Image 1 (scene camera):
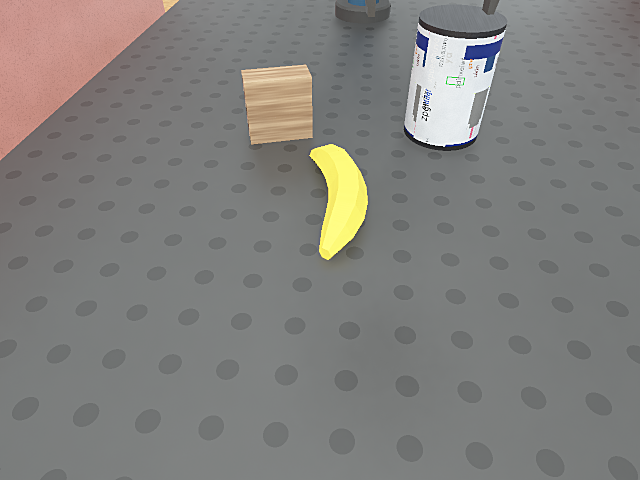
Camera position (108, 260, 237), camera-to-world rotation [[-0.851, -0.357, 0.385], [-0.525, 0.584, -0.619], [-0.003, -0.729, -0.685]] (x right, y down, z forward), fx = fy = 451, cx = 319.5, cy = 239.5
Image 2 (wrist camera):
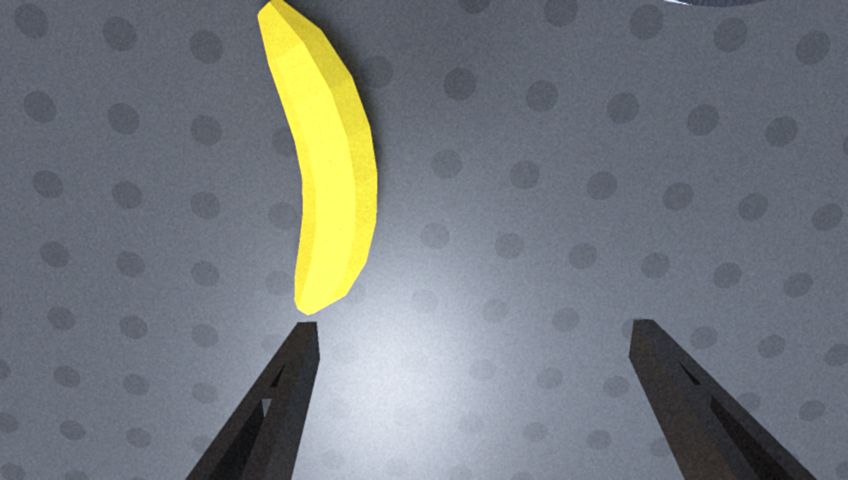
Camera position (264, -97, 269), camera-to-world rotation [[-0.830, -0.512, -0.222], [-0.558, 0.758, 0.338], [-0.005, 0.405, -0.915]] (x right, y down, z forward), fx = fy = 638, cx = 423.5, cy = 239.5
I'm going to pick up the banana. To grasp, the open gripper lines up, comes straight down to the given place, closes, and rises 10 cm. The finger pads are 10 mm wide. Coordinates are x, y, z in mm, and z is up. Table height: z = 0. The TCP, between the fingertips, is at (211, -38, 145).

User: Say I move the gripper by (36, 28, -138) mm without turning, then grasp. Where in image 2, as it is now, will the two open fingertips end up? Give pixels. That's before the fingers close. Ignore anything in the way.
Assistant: (262, 170) and (428, 169)

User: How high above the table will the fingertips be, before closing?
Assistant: 8 mm

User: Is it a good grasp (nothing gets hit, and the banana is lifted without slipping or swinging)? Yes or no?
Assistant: Yes
